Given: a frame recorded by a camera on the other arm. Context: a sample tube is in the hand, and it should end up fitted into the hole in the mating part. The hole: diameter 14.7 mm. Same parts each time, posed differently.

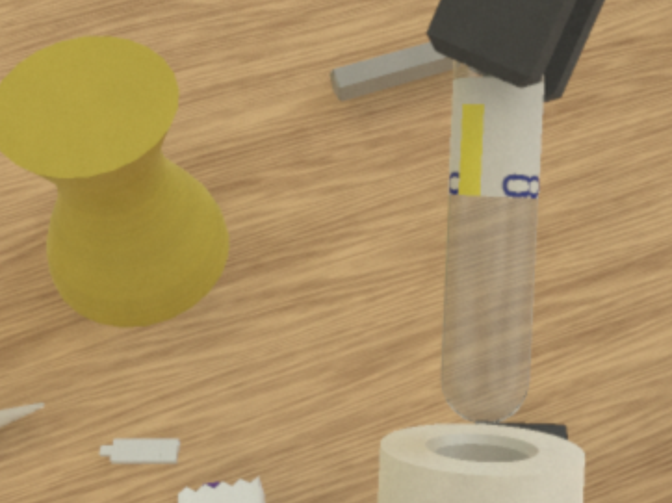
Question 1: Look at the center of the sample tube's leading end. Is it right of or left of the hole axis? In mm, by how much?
0.0 mm
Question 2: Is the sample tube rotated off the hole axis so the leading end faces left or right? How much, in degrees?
0 degrees
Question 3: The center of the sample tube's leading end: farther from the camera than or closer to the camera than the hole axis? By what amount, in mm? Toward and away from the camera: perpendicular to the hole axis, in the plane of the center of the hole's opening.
0.0 mm
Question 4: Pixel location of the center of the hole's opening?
(481, 447)
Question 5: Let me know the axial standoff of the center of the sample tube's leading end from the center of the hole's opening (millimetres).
3.9

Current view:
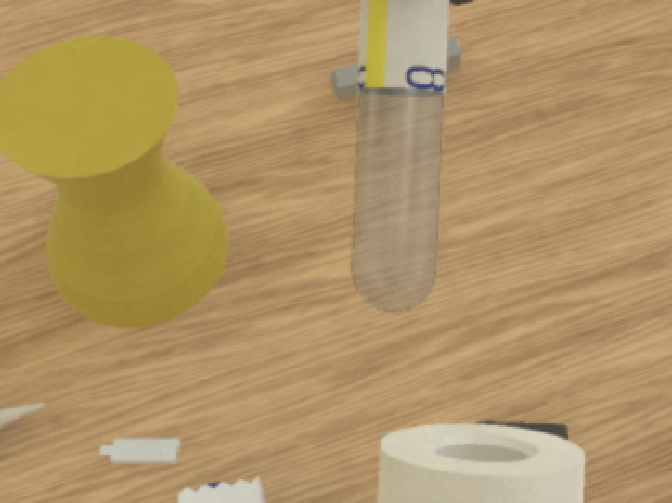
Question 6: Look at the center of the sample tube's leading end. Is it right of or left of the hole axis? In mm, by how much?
14.8 mm left
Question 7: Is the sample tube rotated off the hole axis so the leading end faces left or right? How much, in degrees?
0 degrees
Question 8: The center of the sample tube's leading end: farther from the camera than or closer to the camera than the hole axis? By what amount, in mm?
5.1 mm farther
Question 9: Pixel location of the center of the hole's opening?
(481, 447)
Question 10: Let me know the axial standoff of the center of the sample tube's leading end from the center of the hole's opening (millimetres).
19.6

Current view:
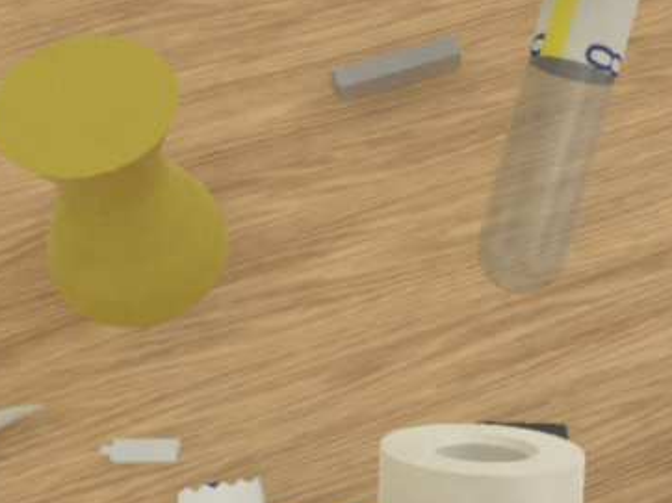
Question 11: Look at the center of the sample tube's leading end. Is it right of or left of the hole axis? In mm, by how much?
3.2 mm right
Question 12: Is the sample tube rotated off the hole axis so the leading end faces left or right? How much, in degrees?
13 degrees left
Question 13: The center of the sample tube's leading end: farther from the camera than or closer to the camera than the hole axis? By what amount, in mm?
2.5 mm closer
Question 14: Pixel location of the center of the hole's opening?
(481, 447)
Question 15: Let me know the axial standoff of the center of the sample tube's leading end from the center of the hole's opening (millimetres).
24.2

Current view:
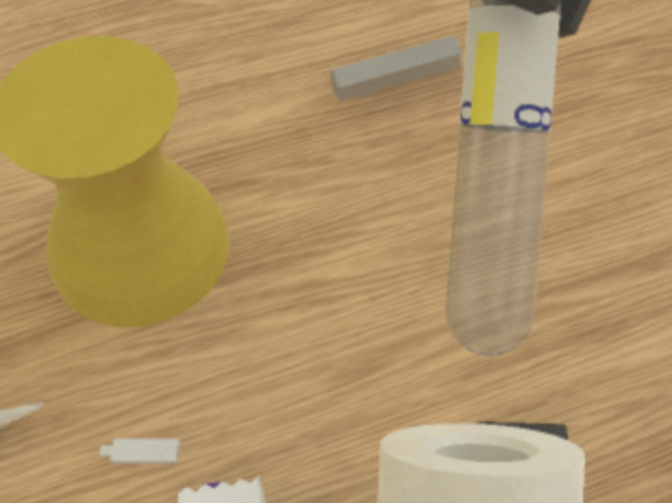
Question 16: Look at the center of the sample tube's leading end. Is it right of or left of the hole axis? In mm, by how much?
0.1 mm right
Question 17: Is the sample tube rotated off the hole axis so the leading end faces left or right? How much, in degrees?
2 degrees left
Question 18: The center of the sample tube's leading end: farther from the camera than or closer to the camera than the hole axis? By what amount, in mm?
0.1 mm farther
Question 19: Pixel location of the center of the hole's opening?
(481, 447)
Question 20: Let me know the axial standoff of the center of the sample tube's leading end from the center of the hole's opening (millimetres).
14.2

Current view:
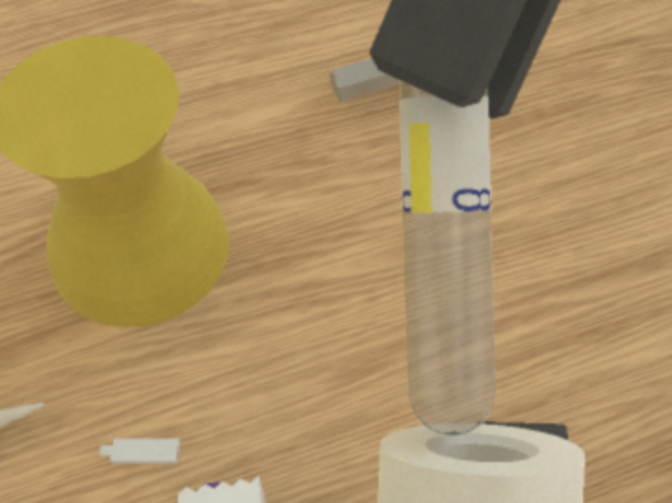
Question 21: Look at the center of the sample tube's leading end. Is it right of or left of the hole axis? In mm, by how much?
4.5 mm left
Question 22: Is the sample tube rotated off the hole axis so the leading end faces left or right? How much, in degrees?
4 degrees right
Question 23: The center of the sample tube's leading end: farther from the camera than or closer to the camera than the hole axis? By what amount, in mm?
2.1 mm farther
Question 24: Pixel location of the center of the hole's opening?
(481, 447)
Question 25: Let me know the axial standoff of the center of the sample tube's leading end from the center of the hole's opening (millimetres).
1.3

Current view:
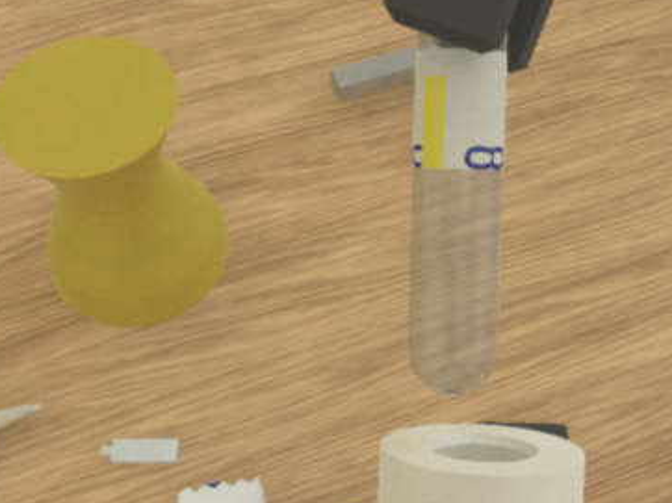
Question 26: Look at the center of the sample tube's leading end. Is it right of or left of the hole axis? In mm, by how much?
5.1 mm left
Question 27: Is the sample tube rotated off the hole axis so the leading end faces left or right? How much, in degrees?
1 degree right
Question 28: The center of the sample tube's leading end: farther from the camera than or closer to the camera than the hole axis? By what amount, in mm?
1.0 mm farther
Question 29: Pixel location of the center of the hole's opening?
(481, 447)
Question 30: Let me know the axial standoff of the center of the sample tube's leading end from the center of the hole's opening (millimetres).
8.0

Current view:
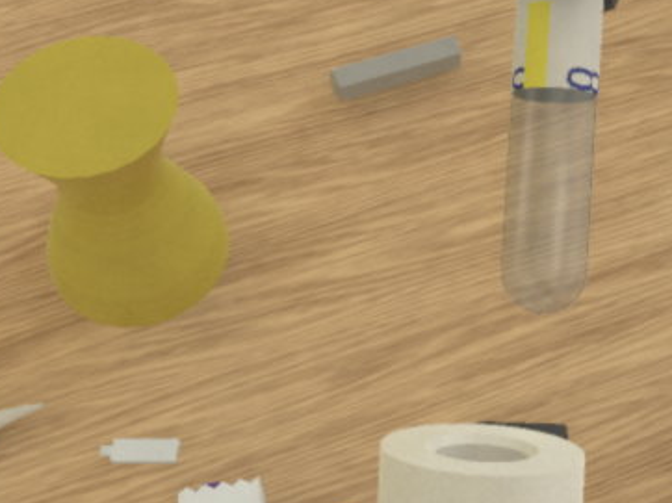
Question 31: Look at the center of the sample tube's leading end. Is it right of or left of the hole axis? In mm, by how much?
8.2 mm right
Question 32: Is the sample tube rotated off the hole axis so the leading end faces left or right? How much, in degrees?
1 degree left
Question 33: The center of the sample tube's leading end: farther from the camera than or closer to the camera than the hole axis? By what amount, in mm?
5.4 mm farther
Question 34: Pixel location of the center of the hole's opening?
(481, 447)
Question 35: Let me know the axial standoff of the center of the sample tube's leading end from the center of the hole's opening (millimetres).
20.4

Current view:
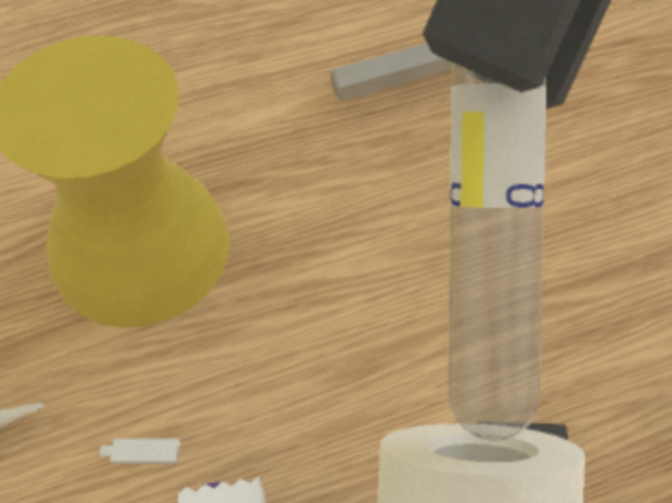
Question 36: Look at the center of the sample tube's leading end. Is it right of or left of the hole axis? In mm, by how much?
1.7 mm right
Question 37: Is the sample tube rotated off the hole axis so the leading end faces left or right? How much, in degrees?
2 degrees right
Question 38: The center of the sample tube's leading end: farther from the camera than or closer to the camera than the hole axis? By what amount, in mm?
4.5 mm closer
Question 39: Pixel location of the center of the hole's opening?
(481, 447)
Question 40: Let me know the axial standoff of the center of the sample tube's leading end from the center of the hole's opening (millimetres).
2.6
